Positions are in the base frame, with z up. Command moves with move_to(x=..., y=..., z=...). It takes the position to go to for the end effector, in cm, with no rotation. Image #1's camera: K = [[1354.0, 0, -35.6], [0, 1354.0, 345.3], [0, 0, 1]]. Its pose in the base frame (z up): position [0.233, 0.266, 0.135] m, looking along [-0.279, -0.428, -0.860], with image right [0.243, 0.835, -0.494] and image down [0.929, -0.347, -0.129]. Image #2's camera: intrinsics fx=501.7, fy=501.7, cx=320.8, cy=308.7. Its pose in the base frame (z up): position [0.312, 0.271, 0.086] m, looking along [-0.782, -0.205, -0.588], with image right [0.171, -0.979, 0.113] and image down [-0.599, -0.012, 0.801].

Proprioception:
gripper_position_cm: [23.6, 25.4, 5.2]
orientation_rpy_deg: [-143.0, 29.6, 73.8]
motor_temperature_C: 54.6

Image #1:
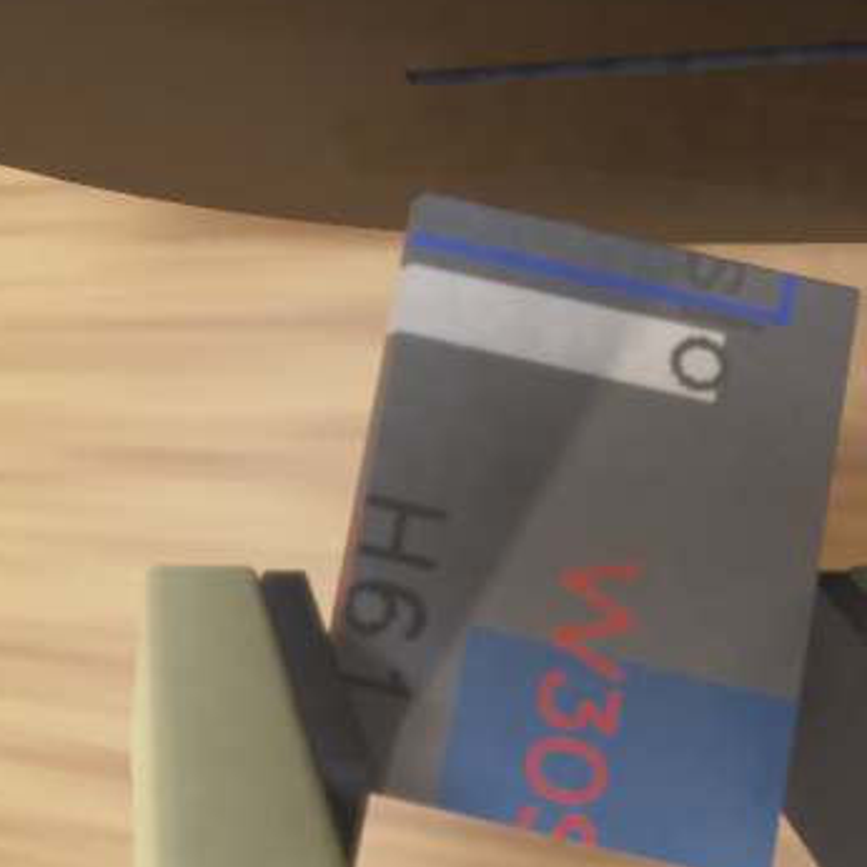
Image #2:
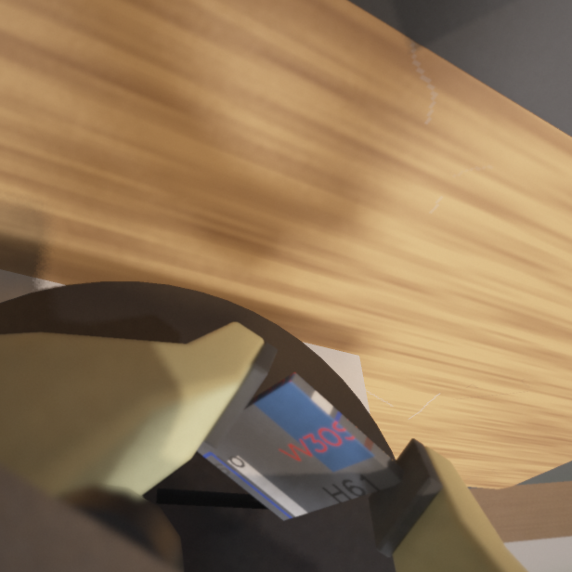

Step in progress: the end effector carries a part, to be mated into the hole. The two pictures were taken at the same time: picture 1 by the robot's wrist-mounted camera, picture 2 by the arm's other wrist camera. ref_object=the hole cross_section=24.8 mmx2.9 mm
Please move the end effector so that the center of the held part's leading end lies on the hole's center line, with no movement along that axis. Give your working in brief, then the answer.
Now at [23.6, 25.4, 5.2]
Move by [0.0, 0.0, 0.1]
x: 23.6 + 0.0 = 23.6
y: 25.4 + 0.0 = 25.4
z: 5.2 + 0.1 = 5.3
So: move_to(x=23.6, y=25.4, z=5.3)
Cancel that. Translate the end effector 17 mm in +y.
move_to(x=23.6, y=27.1, z=5.2)
